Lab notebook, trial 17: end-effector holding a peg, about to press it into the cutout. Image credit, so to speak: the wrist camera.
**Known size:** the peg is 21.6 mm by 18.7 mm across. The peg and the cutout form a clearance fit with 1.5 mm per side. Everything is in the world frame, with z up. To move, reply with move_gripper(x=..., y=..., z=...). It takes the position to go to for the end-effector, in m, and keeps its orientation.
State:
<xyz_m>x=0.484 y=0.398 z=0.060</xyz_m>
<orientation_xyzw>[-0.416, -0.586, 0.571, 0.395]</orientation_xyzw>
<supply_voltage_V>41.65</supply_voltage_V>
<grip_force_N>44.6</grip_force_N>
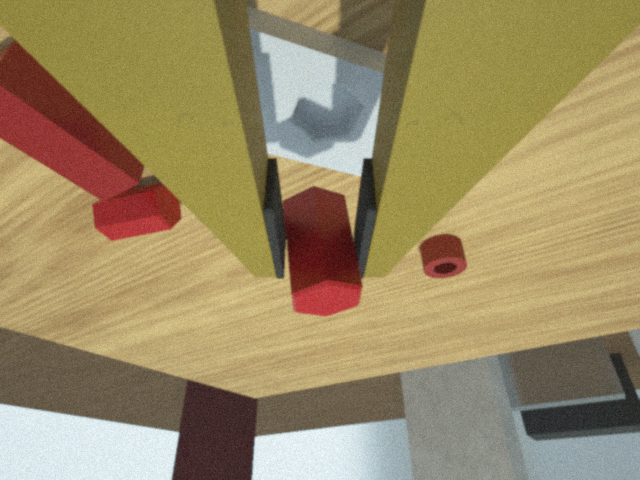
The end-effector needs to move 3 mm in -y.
move_gripper(x=0.484, y=0.395, z=0.060)
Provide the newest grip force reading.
44.6 N
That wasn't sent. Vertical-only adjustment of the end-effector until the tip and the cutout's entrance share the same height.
move_gripper(x=0.484, y=0.398, z=0.027)
